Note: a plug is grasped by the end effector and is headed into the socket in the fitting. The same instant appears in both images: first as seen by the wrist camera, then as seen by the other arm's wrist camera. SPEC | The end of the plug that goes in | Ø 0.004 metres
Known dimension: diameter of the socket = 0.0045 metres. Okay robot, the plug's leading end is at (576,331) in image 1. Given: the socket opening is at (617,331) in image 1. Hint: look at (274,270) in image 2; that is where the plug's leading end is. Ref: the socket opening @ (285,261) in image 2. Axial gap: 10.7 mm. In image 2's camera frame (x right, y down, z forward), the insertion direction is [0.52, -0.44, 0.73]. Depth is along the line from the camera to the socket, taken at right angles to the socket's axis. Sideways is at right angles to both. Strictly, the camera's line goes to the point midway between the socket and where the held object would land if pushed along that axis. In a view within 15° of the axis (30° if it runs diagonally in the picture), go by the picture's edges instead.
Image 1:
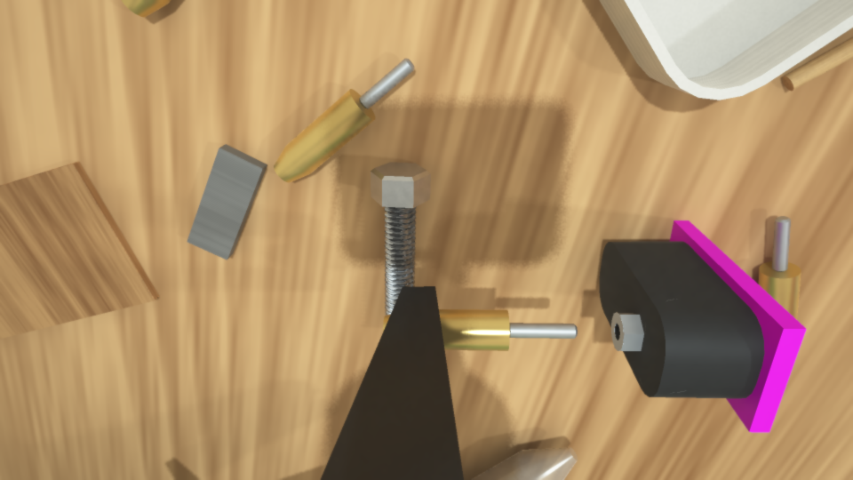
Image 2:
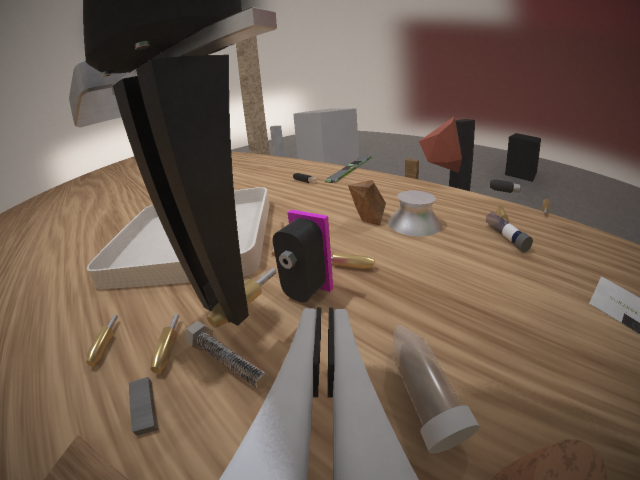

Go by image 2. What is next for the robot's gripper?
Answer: It's lined up and straight, so guide it straight in.
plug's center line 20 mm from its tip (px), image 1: (500,330)
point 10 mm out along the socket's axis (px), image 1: (578,331)
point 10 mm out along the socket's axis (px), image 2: (275,269)
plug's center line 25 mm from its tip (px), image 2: (246,293)
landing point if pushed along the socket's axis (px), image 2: (285,261)
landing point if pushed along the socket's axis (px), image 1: (617,331)
